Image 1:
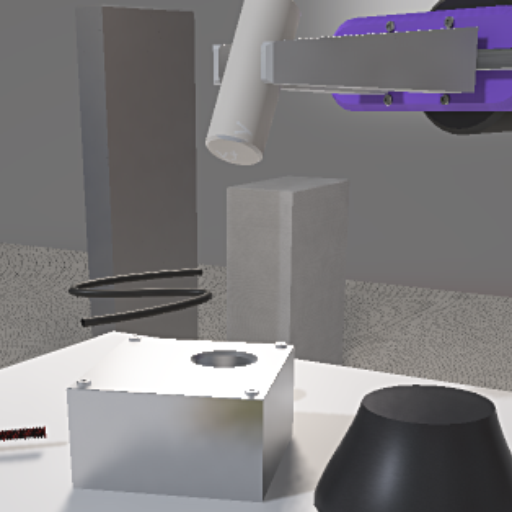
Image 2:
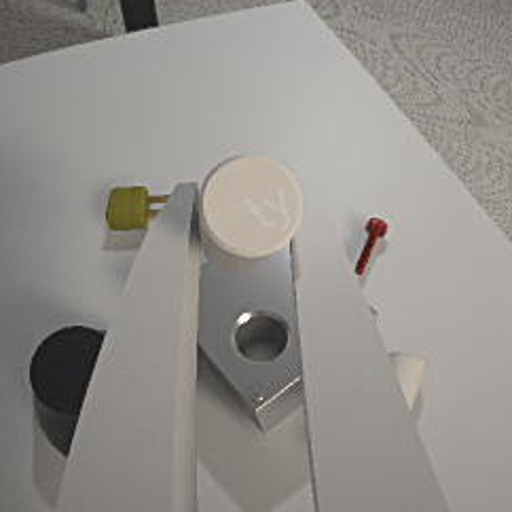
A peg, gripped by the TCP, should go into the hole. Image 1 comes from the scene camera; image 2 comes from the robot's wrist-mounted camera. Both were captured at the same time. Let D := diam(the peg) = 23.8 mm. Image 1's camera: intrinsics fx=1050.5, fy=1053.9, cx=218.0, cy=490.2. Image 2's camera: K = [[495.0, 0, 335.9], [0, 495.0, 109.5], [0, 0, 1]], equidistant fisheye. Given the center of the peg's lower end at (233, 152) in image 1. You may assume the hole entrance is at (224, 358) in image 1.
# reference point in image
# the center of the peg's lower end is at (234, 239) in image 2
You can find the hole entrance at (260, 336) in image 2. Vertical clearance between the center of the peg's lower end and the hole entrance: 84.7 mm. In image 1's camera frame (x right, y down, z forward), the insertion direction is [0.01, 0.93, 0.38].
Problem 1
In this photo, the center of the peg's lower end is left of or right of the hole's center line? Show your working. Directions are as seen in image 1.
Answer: Leading end at (233, 152), hole at (224, 358)
Gap along the axis ≈ 84.7 mm
Pushed straight in, it lands at (233, 357)
Its miss has a component of 9.0 px right
Scale that way ≈ 2.31 px/mm
Offset = 9.0 / 2.31 = 3.9 mm
Answer: right
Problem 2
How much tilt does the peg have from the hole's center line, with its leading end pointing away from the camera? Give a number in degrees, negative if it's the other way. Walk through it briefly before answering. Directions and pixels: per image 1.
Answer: If it were straight, the peg would be seen about 86° from end-on
It's seen about 113° from end-on
Its top leans 113 - 86 = 27° away from the camera, so its leading end points toward the camera
Answer: -27
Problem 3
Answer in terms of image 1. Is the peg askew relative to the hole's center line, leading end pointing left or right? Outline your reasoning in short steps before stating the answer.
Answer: Leading end at (233, 152)
50 mm back along its center line: (264, 37)
If it were straight, that would be at (233, 15)
The difference has a component of 32.2 px right
At about 2.53 px/mm, that's 32.2 / 2.53 = 12.7 mm
Its top leans asin(12.7 / 50) = 15° that way, so its leading end points left
Answer: left
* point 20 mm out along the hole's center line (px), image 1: (224, 312)
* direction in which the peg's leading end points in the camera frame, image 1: [-0.25, 0.96, -0.10]
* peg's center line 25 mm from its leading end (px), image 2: (239, 229)
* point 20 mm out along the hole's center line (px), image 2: (256, 317)
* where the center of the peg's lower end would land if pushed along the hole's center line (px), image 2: (257, 343)
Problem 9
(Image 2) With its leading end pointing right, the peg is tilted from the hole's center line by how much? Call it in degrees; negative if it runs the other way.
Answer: -5
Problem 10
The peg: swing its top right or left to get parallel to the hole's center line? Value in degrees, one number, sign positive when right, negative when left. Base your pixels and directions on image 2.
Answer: -5
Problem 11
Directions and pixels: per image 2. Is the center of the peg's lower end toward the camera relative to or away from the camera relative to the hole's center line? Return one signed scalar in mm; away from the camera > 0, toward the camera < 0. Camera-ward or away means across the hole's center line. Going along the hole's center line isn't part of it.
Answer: -3.4
